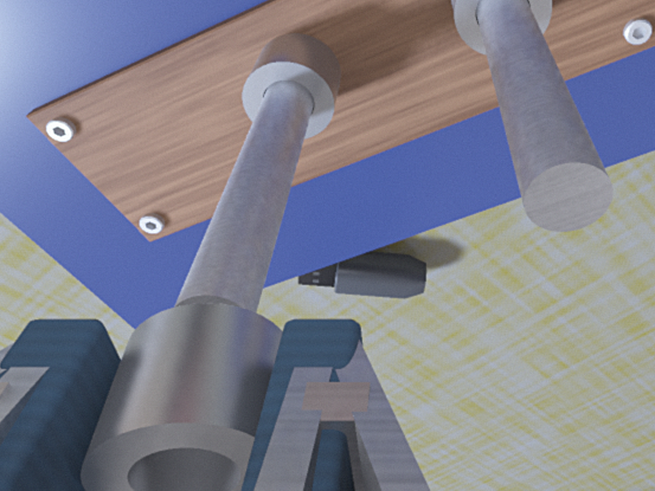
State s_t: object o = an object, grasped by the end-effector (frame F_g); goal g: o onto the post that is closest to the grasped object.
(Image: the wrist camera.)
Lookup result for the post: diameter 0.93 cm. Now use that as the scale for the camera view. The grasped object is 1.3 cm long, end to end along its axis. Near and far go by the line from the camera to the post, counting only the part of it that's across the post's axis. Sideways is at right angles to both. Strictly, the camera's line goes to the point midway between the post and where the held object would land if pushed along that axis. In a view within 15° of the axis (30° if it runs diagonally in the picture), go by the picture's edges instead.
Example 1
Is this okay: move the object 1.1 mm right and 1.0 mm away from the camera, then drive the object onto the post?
No. That move goes the wrong way. Swing the object's rear end 5 degrees left and 3 degrees away from the camera, pivoting on its leading end. Shift the object 1.1 mm left and 1.0 mm away from the camera. Then guide it straight on.
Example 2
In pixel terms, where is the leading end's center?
(212, 354)
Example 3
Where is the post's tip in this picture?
(212, 321)
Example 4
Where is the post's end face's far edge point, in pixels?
(204, 345)
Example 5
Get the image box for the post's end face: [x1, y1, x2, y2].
[171, 295, 252, 346]
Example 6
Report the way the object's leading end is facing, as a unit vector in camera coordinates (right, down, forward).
[-0.13, -0.54, 0.83]
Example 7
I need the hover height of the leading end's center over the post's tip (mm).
4.9 mm
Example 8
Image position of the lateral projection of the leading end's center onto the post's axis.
(199, 357)
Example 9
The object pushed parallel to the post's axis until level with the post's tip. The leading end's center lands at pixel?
(223, 319)
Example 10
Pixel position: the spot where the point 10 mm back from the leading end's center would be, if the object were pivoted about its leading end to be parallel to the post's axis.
(182, 444)
